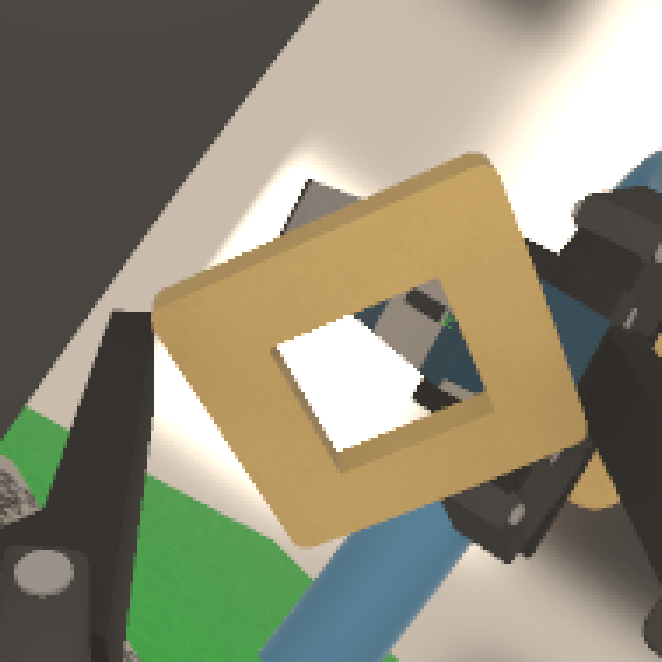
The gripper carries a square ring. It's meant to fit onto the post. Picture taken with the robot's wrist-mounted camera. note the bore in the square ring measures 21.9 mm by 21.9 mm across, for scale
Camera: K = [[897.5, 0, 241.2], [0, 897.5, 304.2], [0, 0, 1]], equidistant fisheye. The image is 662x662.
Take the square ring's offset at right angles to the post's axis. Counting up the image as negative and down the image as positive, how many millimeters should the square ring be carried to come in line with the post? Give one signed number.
+3 mm
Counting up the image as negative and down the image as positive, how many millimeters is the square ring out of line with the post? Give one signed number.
-3 mm
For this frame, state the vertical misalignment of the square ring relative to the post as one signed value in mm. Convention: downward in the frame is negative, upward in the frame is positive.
+3 mm
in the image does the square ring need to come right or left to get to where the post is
right
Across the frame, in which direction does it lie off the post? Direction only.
left
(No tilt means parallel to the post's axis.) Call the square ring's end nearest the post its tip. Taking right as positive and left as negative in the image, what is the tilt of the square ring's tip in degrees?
9°
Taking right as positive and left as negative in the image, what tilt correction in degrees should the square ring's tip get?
-9°
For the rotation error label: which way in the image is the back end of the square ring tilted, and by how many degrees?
Left, 9°
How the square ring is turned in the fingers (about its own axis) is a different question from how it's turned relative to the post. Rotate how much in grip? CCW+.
-30°
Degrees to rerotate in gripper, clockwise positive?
+30°
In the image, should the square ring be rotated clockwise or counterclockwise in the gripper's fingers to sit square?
clockwise
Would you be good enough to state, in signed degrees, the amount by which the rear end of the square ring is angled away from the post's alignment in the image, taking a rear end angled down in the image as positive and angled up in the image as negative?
+17°
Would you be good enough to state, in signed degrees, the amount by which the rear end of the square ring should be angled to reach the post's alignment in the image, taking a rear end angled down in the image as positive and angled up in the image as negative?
-17°
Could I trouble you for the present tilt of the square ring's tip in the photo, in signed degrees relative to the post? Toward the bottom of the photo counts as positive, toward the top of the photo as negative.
-17°
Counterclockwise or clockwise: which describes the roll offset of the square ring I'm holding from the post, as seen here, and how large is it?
Clockwise, 34°.
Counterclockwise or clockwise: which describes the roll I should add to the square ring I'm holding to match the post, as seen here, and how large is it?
Counterclockwise, 34°.
